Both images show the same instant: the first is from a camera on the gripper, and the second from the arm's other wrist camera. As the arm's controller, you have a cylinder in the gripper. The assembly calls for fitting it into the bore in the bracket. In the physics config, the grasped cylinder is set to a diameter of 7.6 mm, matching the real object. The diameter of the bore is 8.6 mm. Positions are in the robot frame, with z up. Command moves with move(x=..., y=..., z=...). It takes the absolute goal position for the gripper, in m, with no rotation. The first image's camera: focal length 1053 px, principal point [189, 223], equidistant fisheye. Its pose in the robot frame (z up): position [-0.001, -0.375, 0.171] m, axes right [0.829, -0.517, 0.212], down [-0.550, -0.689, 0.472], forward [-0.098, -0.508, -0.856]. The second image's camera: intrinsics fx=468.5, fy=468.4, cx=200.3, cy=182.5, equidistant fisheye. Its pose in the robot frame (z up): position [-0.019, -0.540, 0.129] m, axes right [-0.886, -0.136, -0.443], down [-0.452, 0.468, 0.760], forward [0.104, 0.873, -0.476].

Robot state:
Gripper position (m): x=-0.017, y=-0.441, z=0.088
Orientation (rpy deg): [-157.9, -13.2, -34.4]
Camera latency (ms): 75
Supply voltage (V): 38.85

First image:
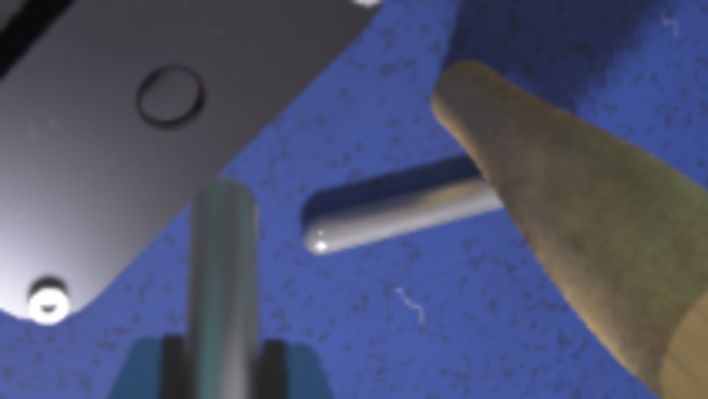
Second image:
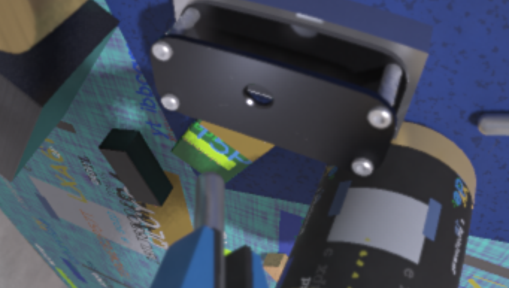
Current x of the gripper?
-0.017
